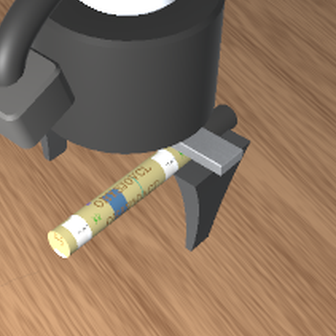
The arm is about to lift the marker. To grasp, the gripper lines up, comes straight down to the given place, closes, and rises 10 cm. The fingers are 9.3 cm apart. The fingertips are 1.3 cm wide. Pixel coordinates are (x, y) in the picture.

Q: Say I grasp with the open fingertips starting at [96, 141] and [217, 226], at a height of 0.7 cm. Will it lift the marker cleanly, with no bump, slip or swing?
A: Yes.
